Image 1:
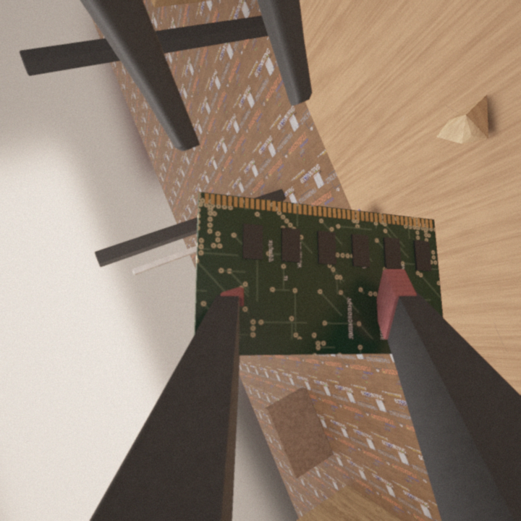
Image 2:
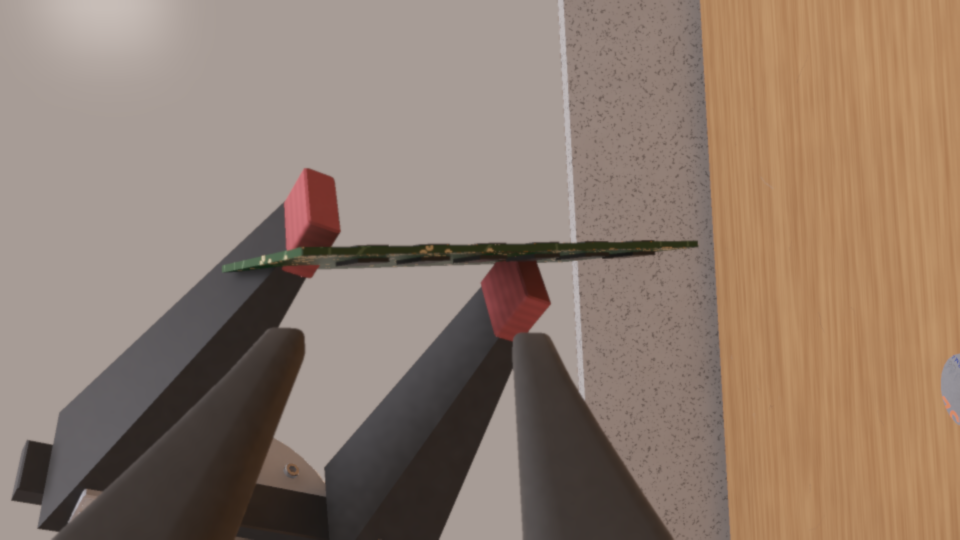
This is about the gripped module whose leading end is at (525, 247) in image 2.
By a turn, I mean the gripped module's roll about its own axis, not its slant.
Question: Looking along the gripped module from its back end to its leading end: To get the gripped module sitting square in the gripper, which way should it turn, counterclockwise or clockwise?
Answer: Counterclockwise
